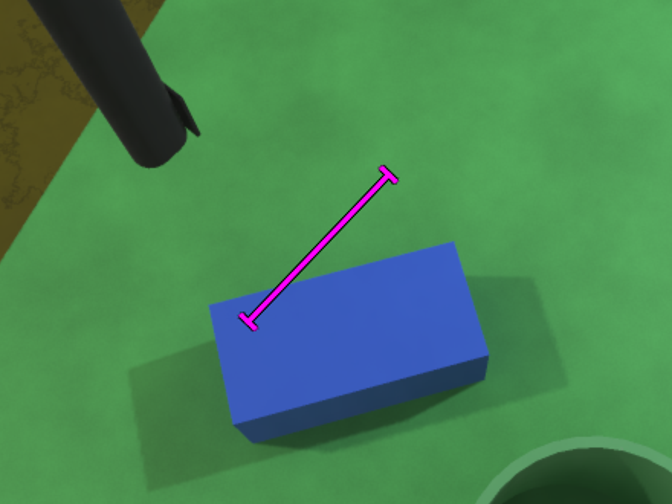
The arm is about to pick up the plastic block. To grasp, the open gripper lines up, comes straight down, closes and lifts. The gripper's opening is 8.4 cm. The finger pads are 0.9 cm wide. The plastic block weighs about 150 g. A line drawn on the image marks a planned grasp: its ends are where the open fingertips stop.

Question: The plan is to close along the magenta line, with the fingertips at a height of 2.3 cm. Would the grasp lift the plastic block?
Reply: No
